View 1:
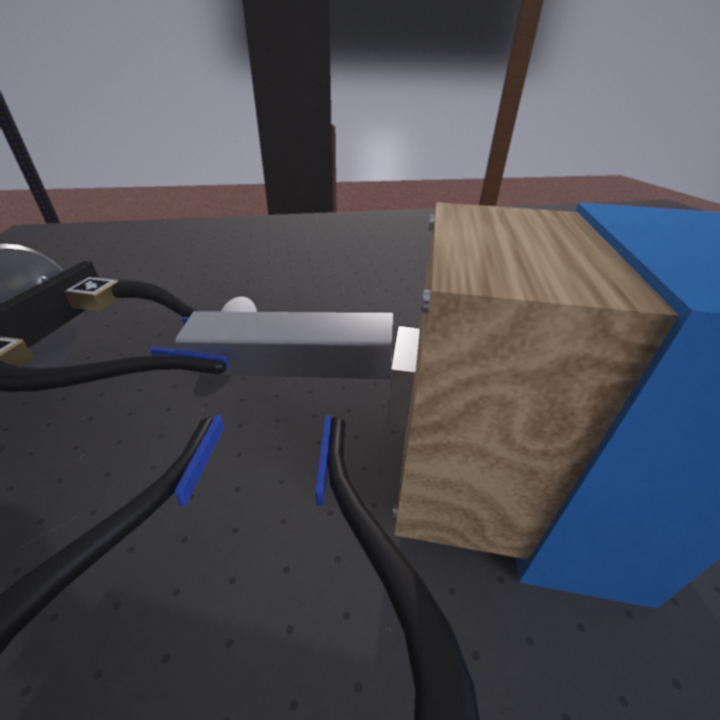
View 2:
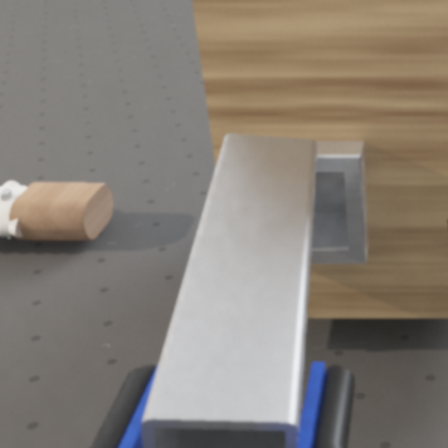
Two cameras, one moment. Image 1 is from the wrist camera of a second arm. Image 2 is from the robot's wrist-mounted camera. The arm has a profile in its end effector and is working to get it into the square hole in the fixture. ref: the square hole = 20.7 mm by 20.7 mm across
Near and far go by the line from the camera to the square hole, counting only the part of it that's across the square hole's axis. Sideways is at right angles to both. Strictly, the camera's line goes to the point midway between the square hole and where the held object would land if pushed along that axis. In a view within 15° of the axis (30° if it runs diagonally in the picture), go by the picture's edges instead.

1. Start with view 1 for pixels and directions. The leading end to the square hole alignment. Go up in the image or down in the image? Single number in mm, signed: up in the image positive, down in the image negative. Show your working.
Leading end at (391,346), square hole at (392,374)
Gap along the axis ≈ 1.5 mm
Pushed straight in, it lands at (395,346)
Its miss has a component of 27.9 px up in the image
Scale that way ≈ 2.45 px/mm
Offset = 27.9 / 2.45 = 11.4 mm
Answer: -11.4
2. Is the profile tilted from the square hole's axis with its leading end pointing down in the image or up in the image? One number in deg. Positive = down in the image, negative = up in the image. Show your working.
Leading end at (391,346)
50 mm back along its center line: (272,344)
If it were straight, that would be at (274,332)
The difference has a component of 11.9 px down in the image
At about 2.37 px/mm, that's 11.9 / 2.37 = 5.0 mm
Its tail end leans asin(5.0 / 50) = 6° that way, so its leading end points up in the image
Answer: -6
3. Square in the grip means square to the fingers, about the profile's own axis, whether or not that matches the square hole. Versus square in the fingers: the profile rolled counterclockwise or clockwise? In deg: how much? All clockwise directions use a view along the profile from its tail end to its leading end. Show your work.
Across its leading end, its midline runs from (391,364) to (392,327)
Square in the fingers, that would run from (391,365) to (392,325)
So it's rolled about 7° clockwise
Answer: clockwise, 7 degrees
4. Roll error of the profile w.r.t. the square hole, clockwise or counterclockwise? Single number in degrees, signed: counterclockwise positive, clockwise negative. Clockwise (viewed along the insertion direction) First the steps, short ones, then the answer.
Across its leading end, its midline runs from (391,364) to (392,327)
Matched to the square hole, that would run from (391,365) to (392,325)
So it's rolled about 7° clockwise
Answer: -7
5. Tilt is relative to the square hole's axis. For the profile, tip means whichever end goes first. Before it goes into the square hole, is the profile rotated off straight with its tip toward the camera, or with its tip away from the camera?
It's rotated with its tip away from the camera.
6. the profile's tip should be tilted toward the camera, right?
yes
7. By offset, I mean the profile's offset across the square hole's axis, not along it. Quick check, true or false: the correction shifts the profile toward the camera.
False
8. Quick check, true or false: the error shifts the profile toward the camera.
True
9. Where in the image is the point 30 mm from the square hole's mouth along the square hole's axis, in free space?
(321,365)
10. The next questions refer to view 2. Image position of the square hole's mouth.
(301,212)
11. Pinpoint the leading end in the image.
(270,176)
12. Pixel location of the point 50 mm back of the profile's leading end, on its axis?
(247,315)
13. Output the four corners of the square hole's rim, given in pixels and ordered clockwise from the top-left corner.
(252,171), (344,171), (348,251), (261,251)
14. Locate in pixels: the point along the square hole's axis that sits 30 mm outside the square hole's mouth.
(281,281)
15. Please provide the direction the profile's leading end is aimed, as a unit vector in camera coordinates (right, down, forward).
[-0.08, -0.55, 0.83]
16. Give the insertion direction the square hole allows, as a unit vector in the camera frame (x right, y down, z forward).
[0.00, -0.49, 0.87]
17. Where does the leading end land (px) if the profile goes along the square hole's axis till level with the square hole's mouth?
(271,174)
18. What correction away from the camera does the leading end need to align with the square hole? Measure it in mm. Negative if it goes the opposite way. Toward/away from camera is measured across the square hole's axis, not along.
6.9
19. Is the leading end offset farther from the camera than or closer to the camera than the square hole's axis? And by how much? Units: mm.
closer, 6.9 mm
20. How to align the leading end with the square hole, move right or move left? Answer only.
right
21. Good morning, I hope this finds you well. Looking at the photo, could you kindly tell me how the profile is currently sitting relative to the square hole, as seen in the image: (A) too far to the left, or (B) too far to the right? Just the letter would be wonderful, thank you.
A
